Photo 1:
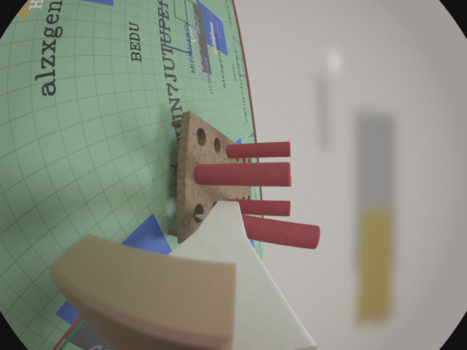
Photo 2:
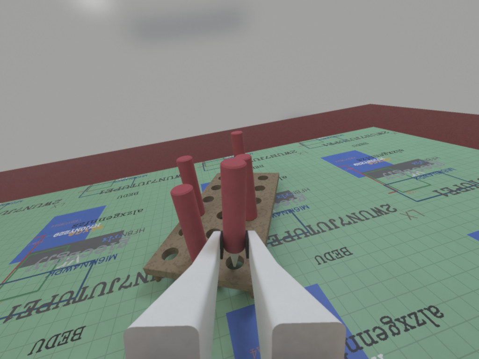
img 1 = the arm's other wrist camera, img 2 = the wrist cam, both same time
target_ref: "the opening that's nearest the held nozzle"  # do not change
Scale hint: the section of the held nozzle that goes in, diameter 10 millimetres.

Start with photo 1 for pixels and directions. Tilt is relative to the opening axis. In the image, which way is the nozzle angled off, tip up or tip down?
Tip up
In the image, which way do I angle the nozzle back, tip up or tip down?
Tip down
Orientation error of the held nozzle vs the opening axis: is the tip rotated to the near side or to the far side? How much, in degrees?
3° to the near side
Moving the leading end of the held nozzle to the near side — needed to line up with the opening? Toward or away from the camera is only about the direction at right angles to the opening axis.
no
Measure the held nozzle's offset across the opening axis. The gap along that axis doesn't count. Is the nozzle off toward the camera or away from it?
toward
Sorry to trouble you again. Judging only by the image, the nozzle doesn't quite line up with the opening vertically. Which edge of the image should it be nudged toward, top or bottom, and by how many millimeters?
Top, 2 mm
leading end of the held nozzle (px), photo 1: (196, 215)
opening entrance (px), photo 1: (198, 213)
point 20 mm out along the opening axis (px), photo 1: (221, 215)
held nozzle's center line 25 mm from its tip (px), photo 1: (226, 222)
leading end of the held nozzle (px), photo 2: (234, 265)
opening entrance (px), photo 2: (234, 261)
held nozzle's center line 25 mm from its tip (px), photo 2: (234, 242)
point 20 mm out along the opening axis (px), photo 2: (231, 243)
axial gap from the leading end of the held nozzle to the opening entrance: 0 mm
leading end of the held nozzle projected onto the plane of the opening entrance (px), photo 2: (234, 266)
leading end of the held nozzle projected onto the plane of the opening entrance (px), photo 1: (196, 215)
